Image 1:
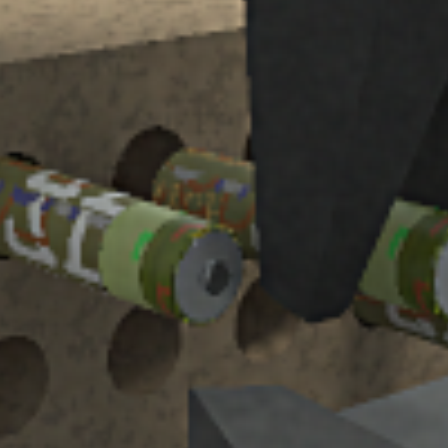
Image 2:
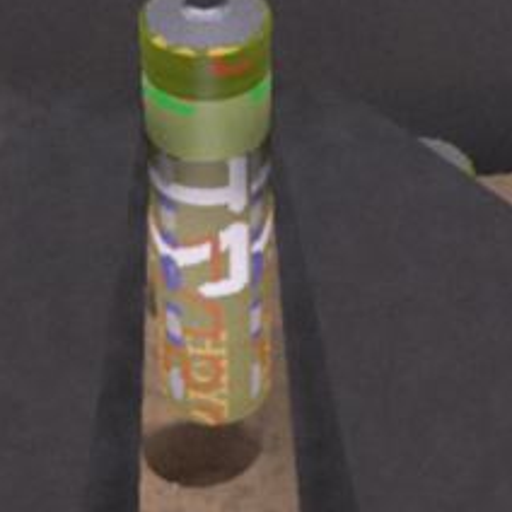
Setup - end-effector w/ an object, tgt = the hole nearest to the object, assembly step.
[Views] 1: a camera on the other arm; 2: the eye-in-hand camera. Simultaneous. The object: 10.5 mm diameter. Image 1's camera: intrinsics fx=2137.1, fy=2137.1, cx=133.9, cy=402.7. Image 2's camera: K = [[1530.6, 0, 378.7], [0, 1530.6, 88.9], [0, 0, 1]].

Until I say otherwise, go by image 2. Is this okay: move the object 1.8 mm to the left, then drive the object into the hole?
Not yet. Tilt the object's tail end 3 degrees to the left and 3 degrees away from the viewer, pivoting on its leading end. Then make that move, and push it straight in.
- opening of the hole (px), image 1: [151, 177]
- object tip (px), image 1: [184, 193]
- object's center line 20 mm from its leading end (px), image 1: [303, 226]
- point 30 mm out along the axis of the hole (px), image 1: [337, 235]
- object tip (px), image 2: [215, 384]
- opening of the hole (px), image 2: [203, 439]
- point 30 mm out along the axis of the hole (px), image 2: [175, 208]
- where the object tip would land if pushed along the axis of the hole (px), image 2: [221, 439]
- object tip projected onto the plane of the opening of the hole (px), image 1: [139, 178]
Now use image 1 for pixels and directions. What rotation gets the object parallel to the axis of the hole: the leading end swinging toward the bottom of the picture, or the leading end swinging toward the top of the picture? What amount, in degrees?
1 degree up
